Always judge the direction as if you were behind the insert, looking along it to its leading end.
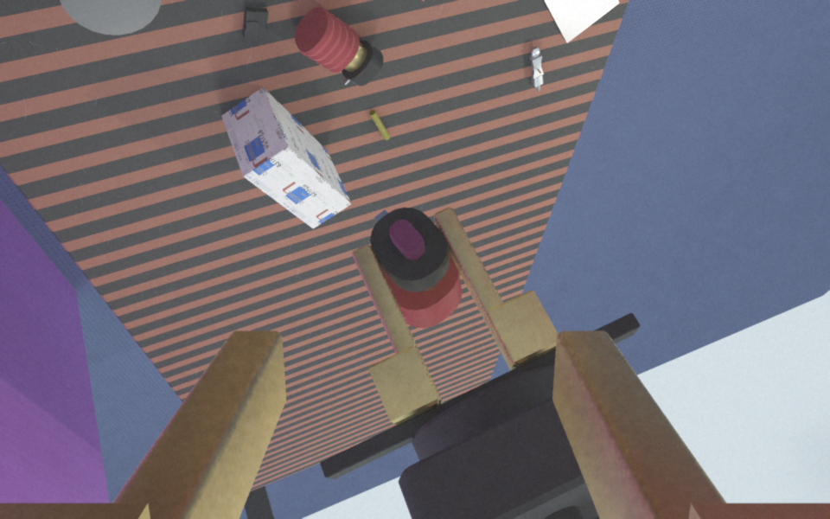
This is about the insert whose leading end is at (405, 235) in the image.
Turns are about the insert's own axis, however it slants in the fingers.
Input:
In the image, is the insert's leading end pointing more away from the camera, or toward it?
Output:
Toward
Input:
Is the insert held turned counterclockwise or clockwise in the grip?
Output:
Clockwise
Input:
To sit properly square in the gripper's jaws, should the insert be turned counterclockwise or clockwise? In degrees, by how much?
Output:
Counterclockwise, 13.7 deg
